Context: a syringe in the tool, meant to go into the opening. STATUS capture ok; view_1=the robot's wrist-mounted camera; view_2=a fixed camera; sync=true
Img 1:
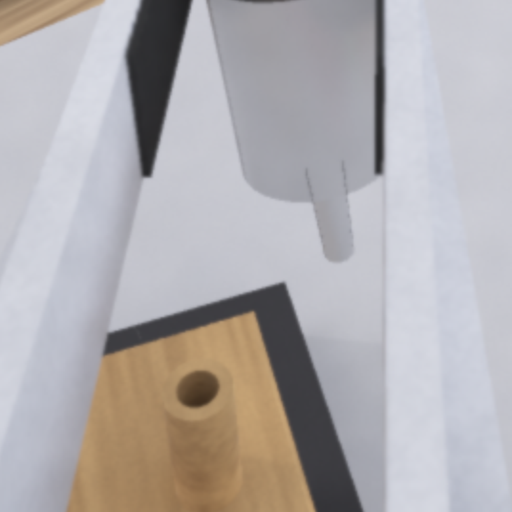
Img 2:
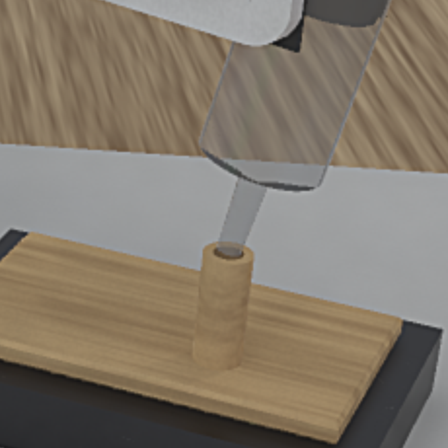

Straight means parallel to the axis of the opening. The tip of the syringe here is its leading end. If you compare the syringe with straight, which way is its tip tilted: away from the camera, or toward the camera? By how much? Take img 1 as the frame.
Toward the camera, 10 degrees
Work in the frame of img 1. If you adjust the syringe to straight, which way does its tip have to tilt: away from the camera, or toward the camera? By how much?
Away from the camera, 10 degrees
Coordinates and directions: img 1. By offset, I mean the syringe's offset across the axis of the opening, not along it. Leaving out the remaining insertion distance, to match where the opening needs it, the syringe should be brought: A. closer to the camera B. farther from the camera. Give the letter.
A
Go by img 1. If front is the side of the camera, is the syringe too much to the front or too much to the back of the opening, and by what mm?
Too much to the back, 11 mm.
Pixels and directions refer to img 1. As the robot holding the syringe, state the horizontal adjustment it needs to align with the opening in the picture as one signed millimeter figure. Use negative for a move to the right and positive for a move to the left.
+22 mm
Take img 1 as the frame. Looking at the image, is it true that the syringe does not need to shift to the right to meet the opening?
Yes
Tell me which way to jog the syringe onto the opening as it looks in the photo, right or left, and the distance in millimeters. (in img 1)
Left, 22 millimeters
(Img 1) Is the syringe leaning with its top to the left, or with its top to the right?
Top to the left
